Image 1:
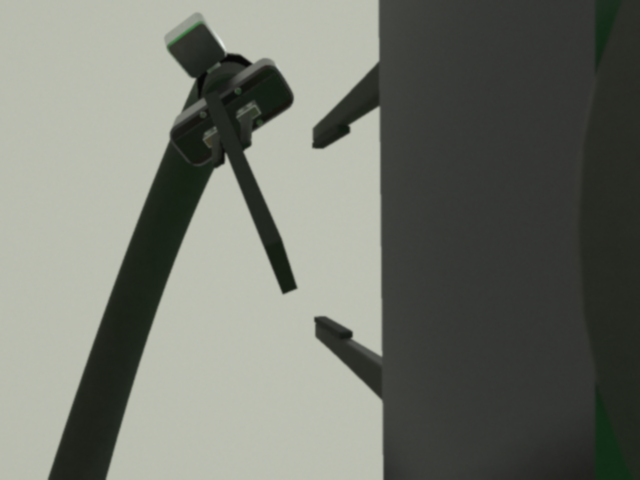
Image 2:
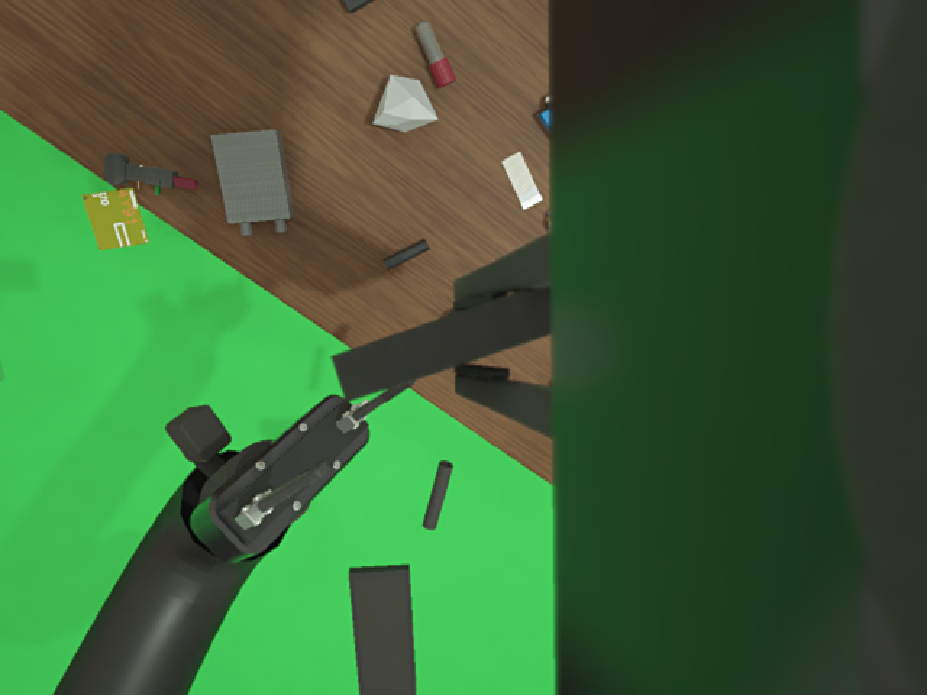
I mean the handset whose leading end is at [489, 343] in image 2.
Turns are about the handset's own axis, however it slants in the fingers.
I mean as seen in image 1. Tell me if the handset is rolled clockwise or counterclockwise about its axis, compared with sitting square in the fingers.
Clockwise
